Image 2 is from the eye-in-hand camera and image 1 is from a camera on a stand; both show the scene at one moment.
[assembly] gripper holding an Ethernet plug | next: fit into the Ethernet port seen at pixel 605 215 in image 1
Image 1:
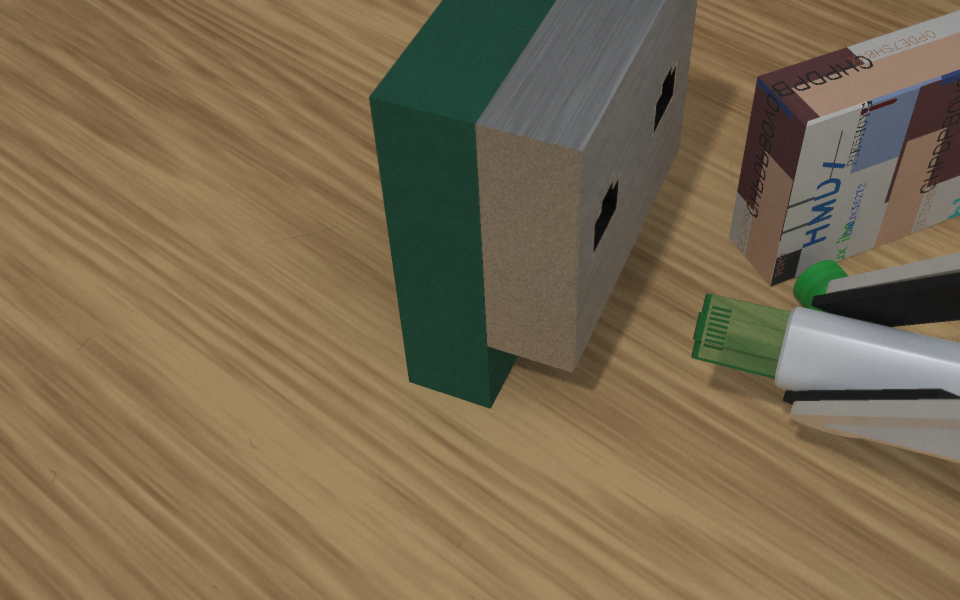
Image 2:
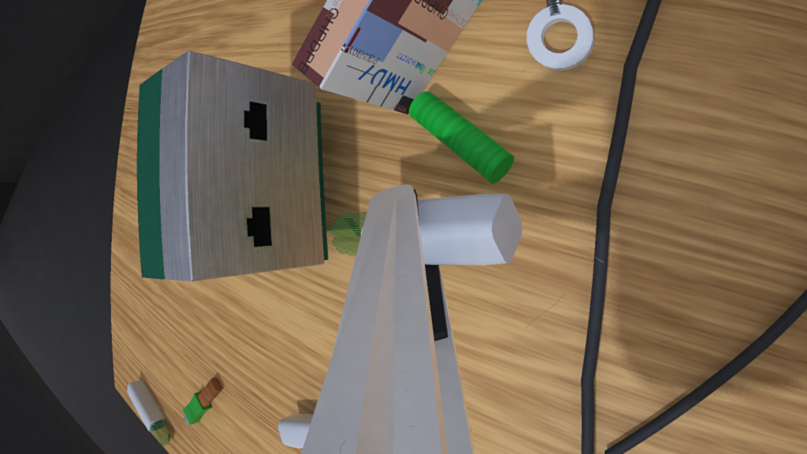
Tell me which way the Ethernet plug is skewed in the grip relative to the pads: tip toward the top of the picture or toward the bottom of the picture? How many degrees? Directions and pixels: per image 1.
1 degree down
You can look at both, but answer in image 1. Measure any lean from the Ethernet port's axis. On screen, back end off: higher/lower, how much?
Higher, 3°
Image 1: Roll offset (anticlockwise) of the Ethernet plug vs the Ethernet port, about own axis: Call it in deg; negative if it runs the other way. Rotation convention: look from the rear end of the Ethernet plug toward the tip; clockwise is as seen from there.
43
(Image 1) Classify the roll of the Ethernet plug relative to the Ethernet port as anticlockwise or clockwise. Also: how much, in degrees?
43 degrees anticlockwise
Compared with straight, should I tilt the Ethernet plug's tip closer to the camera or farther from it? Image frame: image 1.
Closer to the camera.
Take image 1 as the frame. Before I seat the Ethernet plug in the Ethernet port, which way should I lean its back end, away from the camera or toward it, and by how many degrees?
Away from the camera, by 4 degrees.
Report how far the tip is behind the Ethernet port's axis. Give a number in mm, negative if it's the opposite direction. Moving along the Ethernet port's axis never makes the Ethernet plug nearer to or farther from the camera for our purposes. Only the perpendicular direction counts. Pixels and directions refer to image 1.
9.2
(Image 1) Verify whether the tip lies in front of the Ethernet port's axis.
No
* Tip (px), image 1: (701,325)
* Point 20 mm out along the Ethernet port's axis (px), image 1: (718,246)
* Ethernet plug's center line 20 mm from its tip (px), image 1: (816,352)
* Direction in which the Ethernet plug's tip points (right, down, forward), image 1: [-0.90, -0.22, 0.36]
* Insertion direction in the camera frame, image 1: [-0.92, -0.28, 0.29]
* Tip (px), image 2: (344,235)
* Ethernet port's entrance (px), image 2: (261,226)
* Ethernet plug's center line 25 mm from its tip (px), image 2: (407,232)
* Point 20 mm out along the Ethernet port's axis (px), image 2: (305,222)
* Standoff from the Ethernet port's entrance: 20.1 mm
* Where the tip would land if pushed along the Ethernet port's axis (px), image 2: (299,237)
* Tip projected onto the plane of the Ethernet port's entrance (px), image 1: (594,294)
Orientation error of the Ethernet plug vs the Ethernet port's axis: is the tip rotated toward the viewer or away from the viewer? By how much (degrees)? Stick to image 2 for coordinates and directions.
5 degrees away
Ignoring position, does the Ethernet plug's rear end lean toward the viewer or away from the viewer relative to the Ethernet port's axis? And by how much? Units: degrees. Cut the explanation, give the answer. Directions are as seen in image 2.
5 degrees toward
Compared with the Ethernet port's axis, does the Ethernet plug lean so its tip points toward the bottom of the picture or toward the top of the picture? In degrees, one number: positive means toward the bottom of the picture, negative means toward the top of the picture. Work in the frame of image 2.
-1
